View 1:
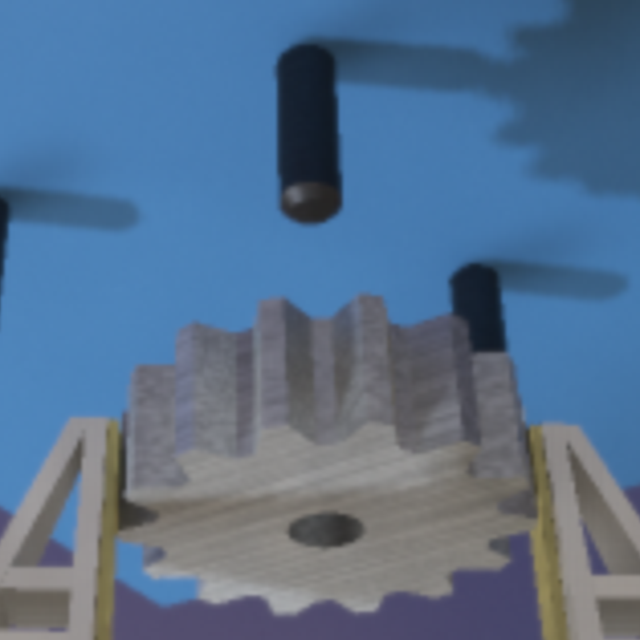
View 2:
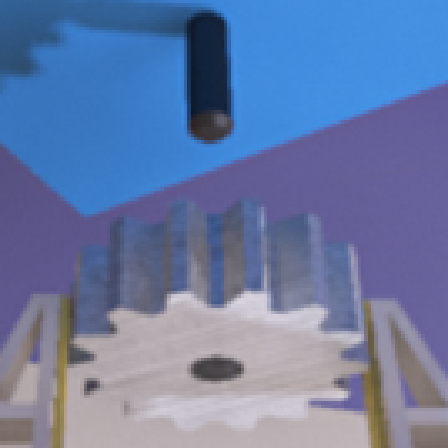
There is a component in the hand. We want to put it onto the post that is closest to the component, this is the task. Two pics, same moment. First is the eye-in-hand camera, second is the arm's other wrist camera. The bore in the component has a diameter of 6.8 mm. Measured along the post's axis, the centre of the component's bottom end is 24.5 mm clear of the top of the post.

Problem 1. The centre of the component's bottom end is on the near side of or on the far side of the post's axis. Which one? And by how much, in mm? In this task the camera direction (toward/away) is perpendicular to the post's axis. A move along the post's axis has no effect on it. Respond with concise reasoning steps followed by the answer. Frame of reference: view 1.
View 1: leading end at (320, 411), post at (311, 212)
View 2: leading end at (214, 283), post at (210, 134)
Let g be the gap along the axis, d the offset away from view 1's camera, and s the offset to the right in view 1
s ≈ 0.2 mm
In view 1 it looks 18.4 mm out along the axis: 0.77 g + 0.64 d = 18.4
In view 2 it looks 18.9 mm out along the axis: 0.76 g - 0.65 d = 18.9
Solving: g = 24.4 mm, d = -0.6 mm
=> Near side, 0.6 mm
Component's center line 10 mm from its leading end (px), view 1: (325, 505)
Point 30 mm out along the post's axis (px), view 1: (320, 465)
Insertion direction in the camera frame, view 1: [0.01, -0.85, 0.53]
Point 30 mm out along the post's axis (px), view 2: (216, 317)
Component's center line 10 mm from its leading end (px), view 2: (215, 351)
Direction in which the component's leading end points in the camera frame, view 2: [0.02, -0.85, 0.53]
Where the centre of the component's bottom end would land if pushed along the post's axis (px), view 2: (209, 136)
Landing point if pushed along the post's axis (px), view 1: (312, 208)
